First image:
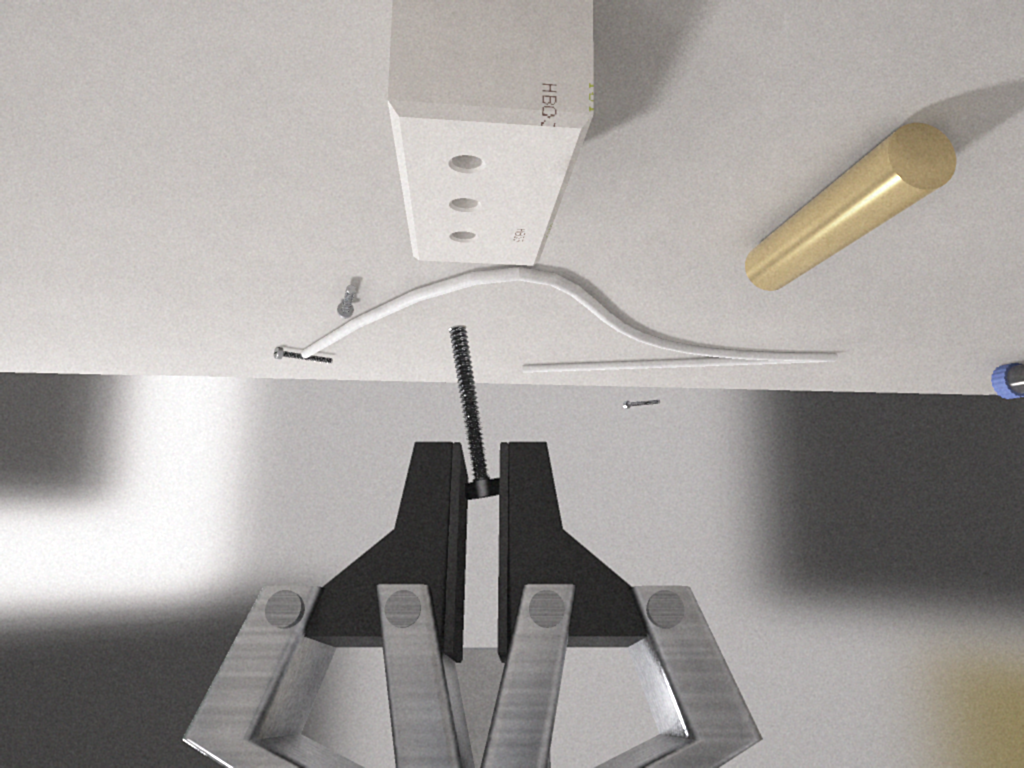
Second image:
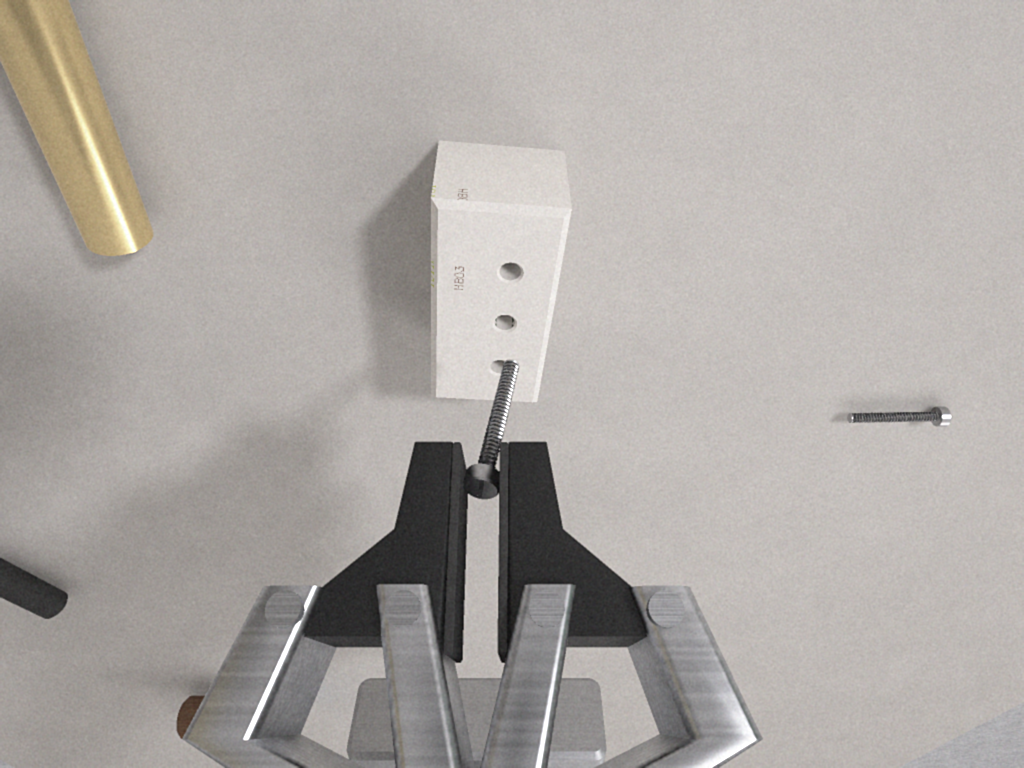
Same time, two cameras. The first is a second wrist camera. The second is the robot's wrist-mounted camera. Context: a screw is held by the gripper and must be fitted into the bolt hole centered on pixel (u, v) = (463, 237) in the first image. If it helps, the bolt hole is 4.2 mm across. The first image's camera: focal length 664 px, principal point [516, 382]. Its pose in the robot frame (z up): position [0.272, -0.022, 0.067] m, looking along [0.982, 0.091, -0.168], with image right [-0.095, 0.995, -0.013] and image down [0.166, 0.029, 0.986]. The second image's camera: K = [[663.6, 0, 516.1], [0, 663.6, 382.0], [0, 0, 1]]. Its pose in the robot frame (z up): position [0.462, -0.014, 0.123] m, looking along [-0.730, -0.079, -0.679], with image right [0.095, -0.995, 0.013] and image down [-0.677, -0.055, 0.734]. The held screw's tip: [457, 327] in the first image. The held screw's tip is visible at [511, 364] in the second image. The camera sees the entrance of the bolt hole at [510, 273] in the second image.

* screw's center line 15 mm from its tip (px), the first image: [471, 418]
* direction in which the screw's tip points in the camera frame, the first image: [-0.16, -0.98, 0.13]
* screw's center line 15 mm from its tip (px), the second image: [496, 427]
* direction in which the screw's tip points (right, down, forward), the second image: [0.16, -0.70, 0.69]
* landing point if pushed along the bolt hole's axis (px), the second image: [510, 299]
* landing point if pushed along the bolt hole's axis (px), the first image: [460, 222]

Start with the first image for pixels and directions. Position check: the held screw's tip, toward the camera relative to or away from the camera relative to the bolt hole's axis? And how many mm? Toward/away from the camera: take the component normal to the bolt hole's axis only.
toward, 6.5 mm

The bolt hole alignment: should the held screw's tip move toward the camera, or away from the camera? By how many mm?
away, 6.5 mm

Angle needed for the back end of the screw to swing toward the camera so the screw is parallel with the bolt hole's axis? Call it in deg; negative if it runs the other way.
1

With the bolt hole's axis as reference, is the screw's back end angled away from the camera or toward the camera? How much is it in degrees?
away, 1 degree

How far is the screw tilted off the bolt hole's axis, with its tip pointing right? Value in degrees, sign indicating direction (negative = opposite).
-10

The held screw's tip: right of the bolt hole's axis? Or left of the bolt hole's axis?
left

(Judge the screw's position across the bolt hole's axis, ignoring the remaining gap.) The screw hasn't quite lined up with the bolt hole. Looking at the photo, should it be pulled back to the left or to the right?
It should be pulled back to the right.

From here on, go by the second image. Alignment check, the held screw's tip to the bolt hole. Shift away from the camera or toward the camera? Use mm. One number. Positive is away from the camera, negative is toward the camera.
-6.5

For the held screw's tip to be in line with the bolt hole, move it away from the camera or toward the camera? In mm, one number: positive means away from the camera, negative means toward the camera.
-6.5

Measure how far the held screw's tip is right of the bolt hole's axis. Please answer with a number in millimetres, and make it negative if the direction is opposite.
0.0
